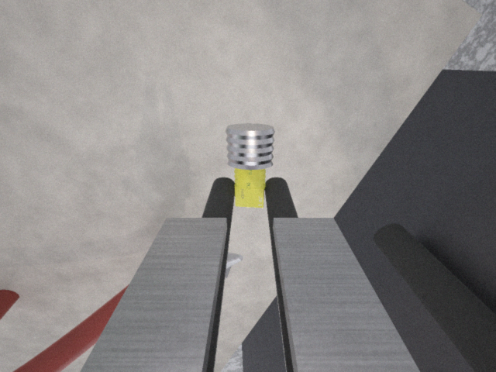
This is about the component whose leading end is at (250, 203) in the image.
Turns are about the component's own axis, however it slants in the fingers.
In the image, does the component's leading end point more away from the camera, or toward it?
away
